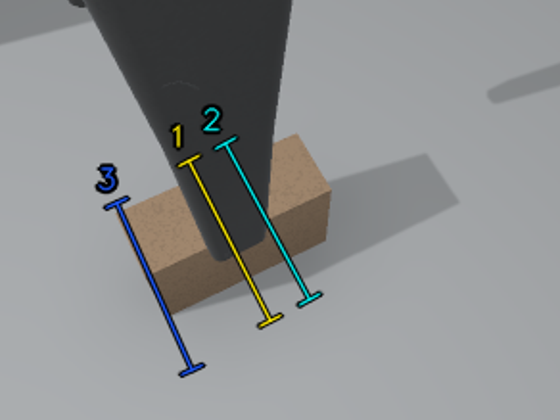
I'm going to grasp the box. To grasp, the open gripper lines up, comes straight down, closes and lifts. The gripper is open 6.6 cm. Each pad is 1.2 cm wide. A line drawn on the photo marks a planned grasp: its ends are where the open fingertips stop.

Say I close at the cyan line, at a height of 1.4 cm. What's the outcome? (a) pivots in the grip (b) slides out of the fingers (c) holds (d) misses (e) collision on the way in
c
